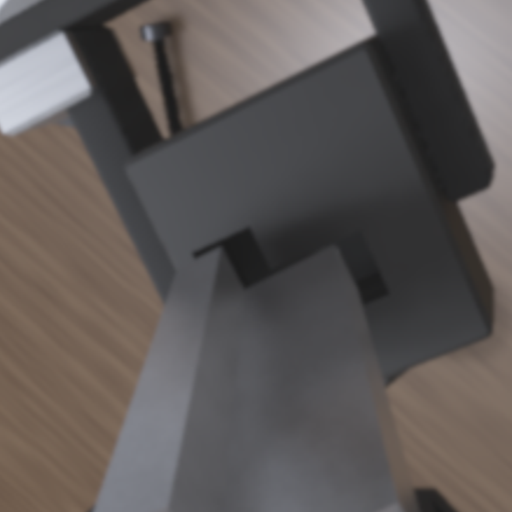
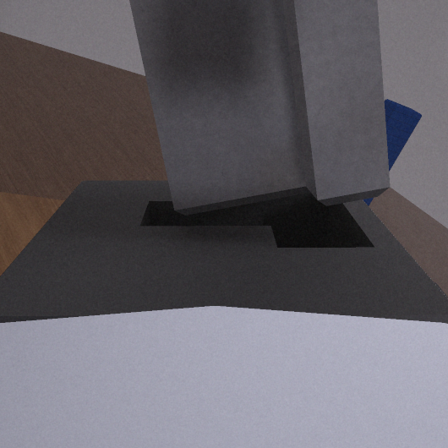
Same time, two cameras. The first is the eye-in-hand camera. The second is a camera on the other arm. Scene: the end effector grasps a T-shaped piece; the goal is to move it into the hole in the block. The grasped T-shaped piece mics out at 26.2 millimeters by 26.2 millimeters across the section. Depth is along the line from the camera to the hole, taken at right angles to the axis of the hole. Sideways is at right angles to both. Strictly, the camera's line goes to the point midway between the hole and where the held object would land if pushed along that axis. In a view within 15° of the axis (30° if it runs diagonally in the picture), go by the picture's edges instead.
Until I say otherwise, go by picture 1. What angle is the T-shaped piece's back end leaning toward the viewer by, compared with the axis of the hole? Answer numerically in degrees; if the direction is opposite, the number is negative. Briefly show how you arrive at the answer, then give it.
Leading end at [278, 299]
50 mm back along its center line: [280, 391]
If it were straight, that would be at [213, 400]
The difference has a component of 40.4 px toward the viewer
At about 6.7 px/mm, that's 40.4 / 6.7 = 6.0 mm
Its back end leans asin(6.0 / 50) = 7° that way, so its leading end points away from the viewer
Answer: 7

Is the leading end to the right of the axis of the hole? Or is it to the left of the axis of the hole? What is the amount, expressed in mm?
Left, 2.8 mm

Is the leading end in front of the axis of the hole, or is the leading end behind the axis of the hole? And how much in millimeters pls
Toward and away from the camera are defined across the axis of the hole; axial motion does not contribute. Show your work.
Picture 1: leading end at [278, 299], hole at [300, 294]
Picture 2: leading end at [269, 194], hole at [247, 212]
Let g be the gap along the axis, d the offset away from picture 1's camera, and s the offset to the right in picture 1
s ≈ -2.8 mm
In picture 1 it looks 2.6 mm out along the axis: 0.32 g + 0.95 d + 0.02 s = 2.6
In picture 2 it looks 2.6 mm out along the axis: 0.96 g + 0.17 d + 0.23 s = 2.6
Solving: g = 3.1 mm, d = 1.8 mm
Answer: Behind, 1.8 mm

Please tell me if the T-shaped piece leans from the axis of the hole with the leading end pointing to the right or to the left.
Left

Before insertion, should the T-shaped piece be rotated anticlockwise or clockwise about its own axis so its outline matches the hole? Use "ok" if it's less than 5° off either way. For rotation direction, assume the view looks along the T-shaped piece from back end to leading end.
ok
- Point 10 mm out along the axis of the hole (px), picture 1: [290, 310]
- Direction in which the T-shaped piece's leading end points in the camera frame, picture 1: [0.00, -0.36, 0.93]
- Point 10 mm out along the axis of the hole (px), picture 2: [248, 141]
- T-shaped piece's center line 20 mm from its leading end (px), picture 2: [246, 39]
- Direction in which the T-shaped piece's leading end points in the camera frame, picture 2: [0.18, 0.91, 0.38]
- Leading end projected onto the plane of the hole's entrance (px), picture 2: [268, 215]
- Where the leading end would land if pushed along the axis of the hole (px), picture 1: [281, 294]
